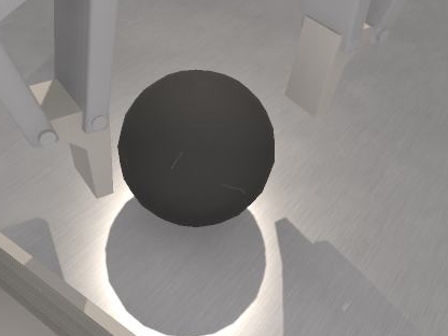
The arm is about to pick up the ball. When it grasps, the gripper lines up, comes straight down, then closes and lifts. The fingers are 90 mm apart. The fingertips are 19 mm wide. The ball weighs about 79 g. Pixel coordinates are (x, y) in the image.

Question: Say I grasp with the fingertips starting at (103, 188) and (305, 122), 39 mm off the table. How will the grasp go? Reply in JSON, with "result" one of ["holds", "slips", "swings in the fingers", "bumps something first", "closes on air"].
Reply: {"result": "holds"}
